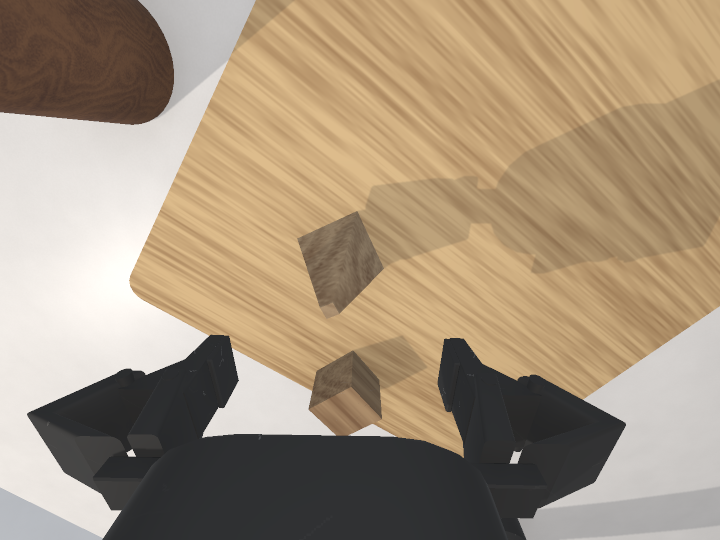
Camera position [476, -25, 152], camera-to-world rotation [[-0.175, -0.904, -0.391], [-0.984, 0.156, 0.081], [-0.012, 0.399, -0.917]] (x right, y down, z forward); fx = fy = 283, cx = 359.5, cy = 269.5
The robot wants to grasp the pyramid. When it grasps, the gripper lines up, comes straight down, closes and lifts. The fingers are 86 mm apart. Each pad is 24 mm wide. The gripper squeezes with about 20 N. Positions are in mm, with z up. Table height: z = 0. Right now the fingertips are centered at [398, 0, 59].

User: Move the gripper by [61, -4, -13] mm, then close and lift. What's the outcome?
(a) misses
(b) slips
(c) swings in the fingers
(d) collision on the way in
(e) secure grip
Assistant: a

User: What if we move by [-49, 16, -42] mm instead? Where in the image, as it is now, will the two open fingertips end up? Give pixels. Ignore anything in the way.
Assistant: [265, 376] and [402, 378]

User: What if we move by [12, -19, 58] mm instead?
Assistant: [184, 494] and [598, 501]

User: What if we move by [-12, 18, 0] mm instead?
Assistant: [204, 384] and [399, 387]
